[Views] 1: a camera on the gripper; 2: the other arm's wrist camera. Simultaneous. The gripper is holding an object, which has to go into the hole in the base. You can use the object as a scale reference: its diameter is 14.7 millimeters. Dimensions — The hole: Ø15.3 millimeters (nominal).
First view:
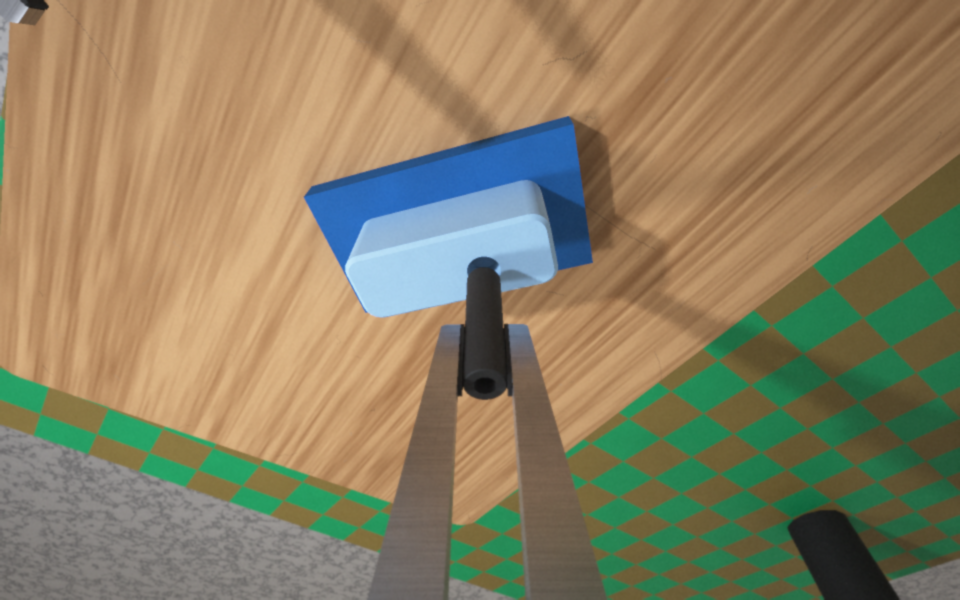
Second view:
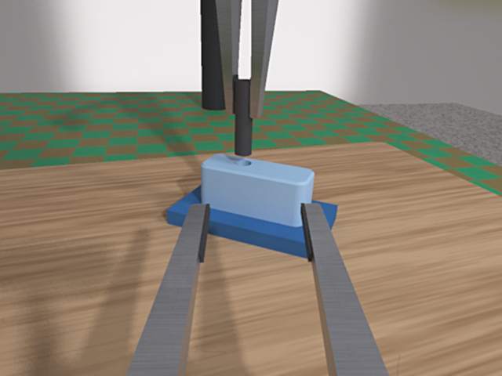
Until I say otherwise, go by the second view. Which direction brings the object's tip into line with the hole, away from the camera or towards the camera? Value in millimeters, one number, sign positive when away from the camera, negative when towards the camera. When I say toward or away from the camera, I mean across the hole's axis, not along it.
0
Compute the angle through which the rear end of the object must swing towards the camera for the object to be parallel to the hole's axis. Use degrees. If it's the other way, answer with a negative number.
0
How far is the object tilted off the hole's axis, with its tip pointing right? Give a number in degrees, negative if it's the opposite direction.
0
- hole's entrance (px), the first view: [483, 271]
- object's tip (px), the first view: [483, 281]
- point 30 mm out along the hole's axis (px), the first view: [484, 312]
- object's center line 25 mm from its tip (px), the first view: [484, 317]
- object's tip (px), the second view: [243, 153]
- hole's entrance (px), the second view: [242, 162]
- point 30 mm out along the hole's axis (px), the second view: [243, 128]
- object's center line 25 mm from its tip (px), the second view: [243, 124]
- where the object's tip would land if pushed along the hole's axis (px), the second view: [242, 162]
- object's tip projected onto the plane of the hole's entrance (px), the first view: [483, 270]
